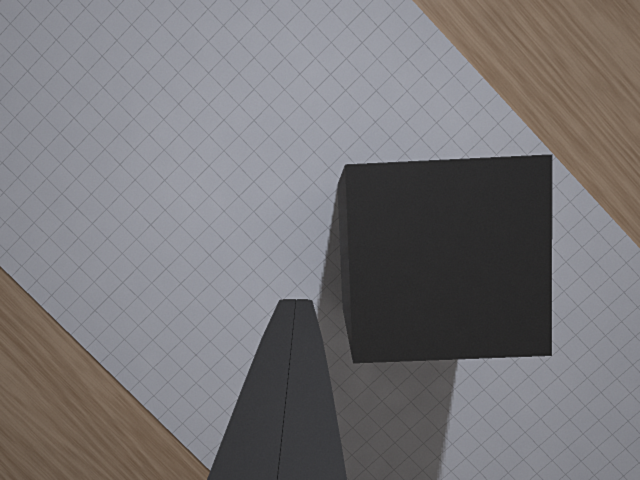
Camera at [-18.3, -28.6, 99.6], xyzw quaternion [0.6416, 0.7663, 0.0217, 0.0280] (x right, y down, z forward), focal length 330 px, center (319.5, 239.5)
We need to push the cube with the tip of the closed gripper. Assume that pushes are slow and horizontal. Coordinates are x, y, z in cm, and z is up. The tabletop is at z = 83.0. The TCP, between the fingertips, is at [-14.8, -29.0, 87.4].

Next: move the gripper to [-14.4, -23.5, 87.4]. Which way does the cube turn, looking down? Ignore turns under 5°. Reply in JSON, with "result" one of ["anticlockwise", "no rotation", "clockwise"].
{"result": "anticlockwise"}

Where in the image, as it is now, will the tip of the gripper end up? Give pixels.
[438, 344]

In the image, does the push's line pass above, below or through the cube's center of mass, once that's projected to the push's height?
Below it
